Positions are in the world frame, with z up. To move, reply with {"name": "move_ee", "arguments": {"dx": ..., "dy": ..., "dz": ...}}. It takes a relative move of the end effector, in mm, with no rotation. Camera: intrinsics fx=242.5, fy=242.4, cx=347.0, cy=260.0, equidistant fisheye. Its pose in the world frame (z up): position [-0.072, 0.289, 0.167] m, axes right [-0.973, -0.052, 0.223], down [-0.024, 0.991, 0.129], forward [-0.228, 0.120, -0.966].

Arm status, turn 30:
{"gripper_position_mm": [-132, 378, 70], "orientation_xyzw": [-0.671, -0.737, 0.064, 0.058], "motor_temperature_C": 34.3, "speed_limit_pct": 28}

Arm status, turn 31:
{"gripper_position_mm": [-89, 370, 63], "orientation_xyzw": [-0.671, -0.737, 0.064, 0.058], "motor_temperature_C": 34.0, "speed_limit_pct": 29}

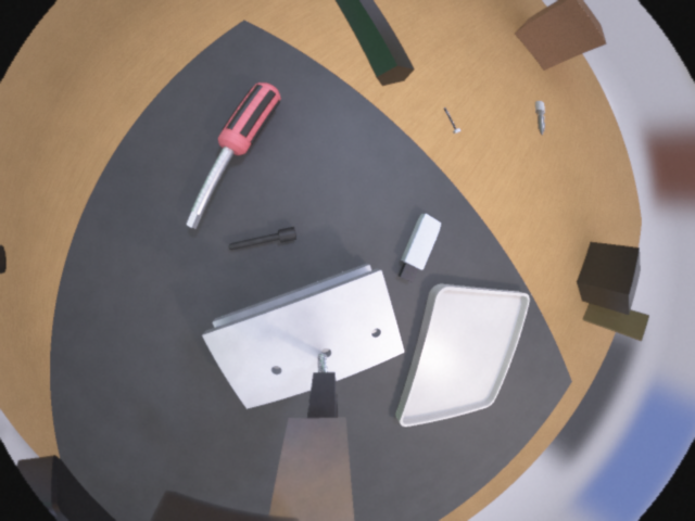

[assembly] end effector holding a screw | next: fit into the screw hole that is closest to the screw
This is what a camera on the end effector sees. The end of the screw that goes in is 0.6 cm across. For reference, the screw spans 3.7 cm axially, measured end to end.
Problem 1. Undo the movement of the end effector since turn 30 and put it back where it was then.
{"name": "move_ee", "arguments": {"dx": -43, "dy": 8, "dz": 7}}
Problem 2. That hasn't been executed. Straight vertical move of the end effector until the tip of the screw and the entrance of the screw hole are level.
{"name": "move_ee", "arguments": {"dx": 0, "dy": 0, "dz": -2}}
